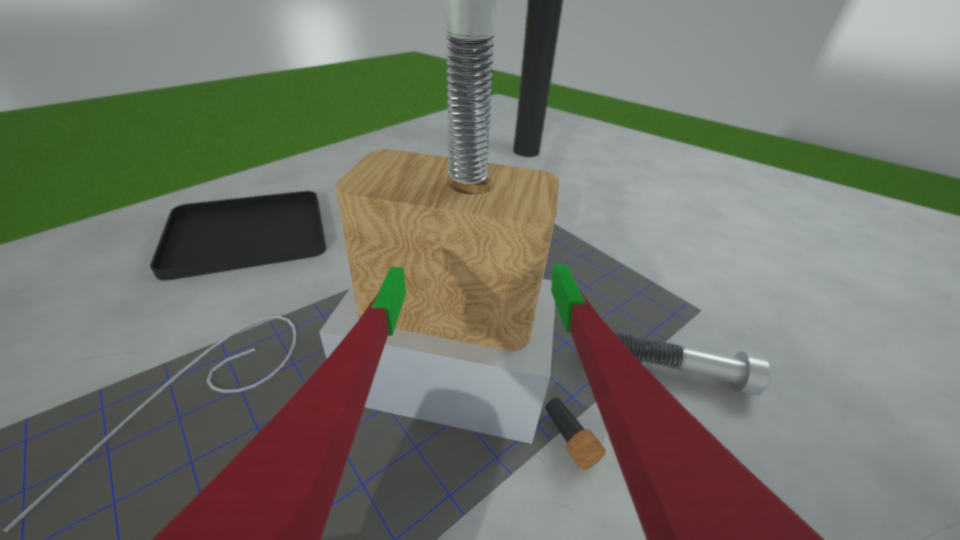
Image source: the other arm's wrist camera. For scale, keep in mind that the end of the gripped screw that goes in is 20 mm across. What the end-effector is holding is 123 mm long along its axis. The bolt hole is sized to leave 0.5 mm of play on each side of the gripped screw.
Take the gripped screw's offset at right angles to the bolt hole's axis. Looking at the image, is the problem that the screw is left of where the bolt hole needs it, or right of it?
It's left of it.
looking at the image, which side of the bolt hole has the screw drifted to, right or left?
left
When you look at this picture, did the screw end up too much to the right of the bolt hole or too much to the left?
left
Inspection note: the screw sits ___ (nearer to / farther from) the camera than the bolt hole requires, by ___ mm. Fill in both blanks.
Nearer to, 3.6 mm
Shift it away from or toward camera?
Away
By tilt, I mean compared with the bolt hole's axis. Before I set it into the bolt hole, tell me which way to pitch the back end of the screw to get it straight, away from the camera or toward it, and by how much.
Away from the camera by 5°
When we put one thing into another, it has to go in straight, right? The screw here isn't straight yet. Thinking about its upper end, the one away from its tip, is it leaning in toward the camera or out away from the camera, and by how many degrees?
In toward the camera, 5 degrees.
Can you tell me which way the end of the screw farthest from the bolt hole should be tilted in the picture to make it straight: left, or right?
Right
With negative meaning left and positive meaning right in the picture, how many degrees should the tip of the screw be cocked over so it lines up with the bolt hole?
-2°
